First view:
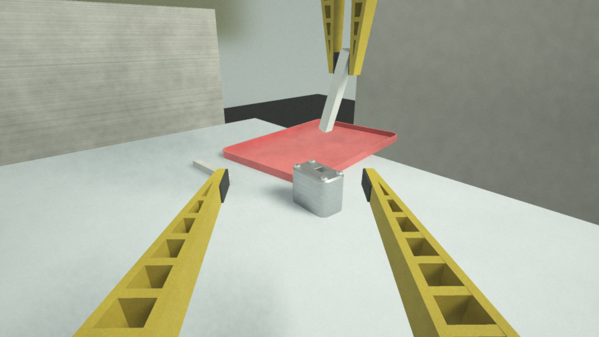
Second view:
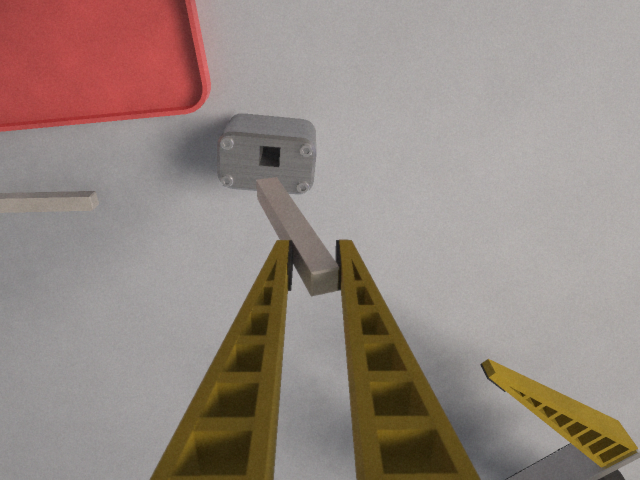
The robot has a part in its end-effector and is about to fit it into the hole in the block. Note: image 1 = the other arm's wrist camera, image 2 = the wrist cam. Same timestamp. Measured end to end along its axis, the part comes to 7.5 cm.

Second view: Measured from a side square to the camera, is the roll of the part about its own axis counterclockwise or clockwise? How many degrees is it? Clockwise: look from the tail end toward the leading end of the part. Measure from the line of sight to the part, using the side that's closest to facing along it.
26° clockwise
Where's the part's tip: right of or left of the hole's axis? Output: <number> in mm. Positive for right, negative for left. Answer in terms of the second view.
+2
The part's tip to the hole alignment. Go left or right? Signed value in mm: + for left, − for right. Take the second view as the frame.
+2
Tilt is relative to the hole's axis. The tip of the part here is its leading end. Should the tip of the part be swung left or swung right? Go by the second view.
It should be swung right.
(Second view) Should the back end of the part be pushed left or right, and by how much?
Left, 19°
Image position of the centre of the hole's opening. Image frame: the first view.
[322, 169]
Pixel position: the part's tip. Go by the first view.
[325, 129]
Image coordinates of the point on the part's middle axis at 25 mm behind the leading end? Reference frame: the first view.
[332, 105]
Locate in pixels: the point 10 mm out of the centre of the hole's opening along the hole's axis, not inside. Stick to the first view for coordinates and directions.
[322, 159]
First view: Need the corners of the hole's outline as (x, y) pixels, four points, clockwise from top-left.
[314, 169], [322, 166], [329, 169], [321, 172]
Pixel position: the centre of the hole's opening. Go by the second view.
[269, 156]
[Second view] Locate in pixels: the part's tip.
[266, 187]
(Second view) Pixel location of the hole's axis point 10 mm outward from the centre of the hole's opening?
[267, 163]
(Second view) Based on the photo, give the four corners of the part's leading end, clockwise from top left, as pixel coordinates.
[257, 180], [275, 178], [275, 194], [258, 197]
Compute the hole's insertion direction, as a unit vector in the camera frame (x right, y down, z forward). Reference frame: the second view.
[-0.01, -0.48, 0.88]
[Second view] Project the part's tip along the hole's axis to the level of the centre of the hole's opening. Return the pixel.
[273, 157]
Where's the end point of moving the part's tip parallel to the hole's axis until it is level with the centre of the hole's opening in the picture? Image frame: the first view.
[323, 169]
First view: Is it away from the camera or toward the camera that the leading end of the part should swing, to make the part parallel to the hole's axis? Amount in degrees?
14° toward
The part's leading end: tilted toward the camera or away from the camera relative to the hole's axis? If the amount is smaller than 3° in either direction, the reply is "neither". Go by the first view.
Away
